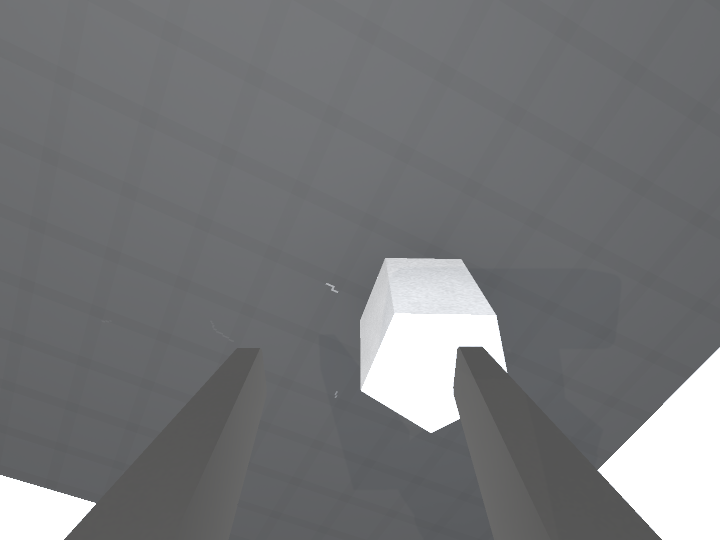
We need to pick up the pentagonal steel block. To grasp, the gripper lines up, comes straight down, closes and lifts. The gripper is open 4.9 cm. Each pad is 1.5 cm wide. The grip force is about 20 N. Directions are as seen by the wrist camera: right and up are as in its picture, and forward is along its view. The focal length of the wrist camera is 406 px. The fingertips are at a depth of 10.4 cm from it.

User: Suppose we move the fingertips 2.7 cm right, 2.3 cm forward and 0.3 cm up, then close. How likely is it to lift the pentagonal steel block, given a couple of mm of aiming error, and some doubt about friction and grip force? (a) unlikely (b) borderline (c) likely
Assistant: b

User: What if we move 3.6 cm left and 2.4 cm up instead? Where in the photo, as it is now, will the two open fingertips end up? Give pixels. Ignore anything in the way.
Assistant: (123, 277) and (314, 276)

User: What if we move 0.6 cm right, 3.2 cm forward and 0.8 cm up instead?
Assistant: (305, 323) and (451, 322)
